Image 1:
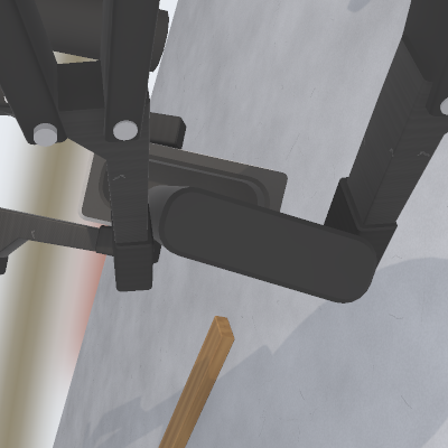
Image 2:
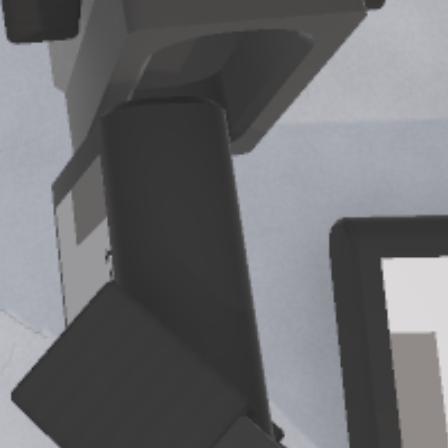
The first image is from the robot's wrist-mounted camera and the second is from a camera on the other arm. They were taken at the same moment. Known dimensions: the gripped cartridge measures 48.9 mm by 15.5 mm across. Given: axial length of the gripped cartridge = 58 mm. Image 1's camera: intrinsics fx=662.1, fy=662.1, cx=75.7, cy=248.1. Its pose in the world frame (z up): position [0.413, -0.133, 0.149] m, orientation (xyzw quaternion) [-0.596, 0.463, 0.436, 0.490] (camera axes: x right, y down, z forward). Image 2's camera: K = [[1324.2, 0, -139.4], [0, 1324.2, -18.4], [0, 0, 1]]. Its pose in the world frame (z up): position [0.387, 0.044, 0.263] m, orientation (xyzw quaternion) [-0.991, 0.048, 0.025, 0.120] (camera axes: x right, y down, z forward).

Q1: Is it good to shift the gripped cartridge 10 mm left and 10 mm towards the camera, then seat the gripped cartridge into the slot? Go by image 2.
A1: Not yet. That move goes the wrong way. Turn the gripped cartridge 4° counterclockwise, as seen from its rear end. Move the gripped cartridge 10 mm right and 10 mm towards the camera. Then guide it straight in.
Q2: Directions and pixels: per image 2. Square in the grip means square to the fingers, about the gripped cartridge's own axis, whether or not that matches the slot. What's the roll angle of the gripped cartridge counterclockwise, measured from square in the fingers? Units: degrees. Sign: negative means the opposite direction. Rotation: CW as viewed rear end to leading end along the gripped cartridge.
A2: -21
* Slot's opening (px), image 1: (184, 194)
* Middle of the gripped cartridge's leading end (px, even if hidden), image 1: (215, 227)
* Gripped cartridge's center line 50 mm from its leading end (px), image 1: (259, 242)
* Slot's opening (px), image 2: (198, 102)
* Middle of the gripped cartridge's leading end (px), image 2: (128, 145)
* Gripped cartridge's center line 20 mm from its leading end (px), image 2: (146, 294)
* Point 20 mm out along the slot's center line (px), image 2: (226, 257)
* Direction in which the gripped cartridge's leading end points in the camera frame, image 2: [-0.04, -0.93, 0.36]
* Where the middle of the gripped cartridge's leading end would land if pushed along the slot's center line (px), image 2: (126, 131)
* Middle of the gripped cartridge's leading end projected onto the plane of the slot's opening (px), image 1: (214, 227)
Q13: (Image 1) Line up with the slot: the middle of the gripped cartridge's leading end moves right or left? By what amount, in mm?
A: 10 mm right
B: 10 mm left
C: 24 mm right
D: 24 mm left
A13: B
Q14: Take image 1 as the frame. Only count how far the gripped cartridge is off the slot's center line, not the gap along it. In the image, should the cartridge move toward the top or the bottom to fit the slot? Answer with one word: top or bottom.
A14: top
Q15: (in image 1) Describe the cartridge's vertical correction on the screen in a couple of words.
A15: Move it up
